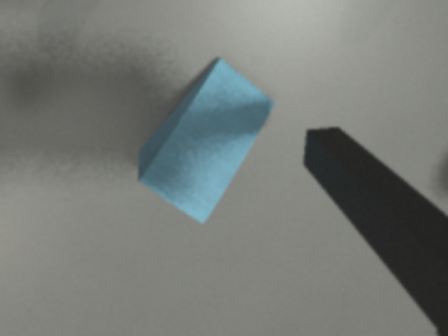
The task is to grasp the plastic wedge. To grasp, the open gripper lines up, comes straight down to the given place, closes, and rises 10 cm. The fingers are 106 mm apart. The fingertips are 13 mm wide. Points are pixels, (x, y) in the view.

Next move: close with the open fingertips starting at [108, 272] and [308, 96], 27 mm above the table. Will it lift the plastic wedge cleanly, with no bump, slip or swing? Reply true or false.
false
